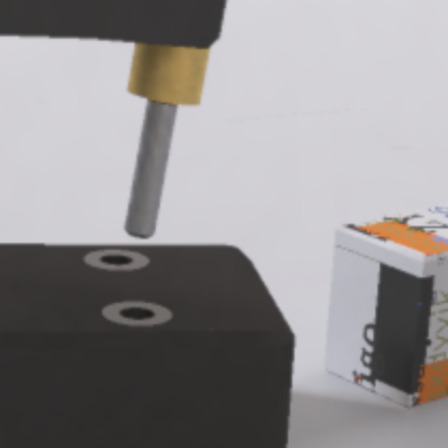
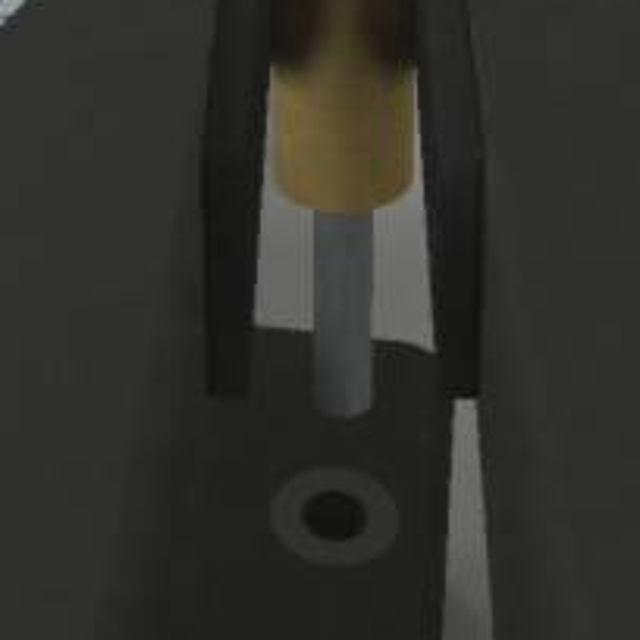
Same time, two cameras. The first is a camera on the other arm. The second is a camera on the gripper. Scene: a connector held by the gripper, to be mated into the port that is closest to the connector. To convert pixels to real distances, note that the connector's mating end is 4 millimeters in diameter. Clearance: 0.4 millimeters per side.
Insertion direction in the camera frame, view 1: [-0.05, 0.92, 0.38]
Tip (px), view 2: [343, 406]
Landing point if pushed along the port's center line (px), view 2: [333, 518]
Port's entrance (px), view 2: [335, 516]
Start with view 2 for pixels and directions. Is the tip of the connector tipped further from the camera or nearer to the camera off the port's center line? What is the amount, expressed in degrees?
Nearer, 8.4°
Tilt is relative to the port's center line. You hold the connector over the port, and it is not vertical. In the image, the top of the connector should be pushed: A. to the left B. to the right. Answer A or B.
B
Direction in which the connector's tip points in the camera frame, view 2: [0.00, 0.95, 0.32]
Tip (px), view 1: [138, 235]
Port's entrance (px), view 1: [137, 313]
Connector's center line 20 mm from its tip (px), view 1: [166, 81]
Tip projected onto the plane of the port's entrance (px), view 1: [135, 313]
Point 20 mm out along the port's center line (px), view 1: [143, 164]
